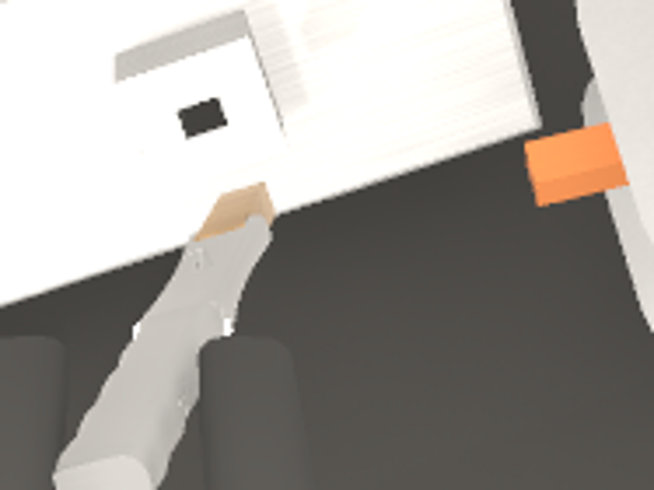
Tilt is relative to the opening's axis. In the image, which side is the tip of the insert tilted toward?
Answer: Right

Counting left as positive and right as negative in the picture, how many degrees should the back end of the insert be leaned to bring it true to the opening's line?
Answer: -11°

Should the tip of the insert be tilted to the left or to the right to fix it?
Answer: The tip should be tilted to the left.

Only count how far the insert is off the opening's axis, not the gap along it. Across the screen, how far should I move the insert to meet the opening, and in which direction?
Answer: 3.5 mm to the left

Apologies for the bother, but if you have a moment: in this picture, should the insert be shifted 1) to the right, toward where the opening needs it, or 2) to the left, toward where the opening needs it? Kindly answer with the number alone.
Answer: 2

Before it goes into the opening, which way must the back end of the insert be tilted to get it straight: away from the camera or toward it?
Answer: The back end must be tilted 12° away from the camera.

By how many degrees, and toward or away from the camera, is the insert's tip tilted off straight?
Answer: 12 degrees, away from the camera.

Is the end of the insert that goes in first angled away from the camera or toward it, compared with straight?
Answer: away

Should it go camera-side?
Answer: Yes.

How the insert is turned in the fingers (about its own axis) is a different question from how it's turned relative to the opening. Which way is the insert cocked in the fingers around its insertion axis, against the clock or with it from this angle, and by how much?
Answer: Against the clock, 21°

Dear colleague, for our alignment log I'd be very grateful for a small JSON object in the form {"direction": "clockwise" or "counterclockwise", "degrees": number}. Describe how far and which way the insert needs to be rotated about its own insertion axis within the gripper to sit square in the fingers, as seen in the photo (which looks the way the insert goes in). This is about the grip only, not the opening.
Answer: {"direction": "clockwise", "degrees": 21}
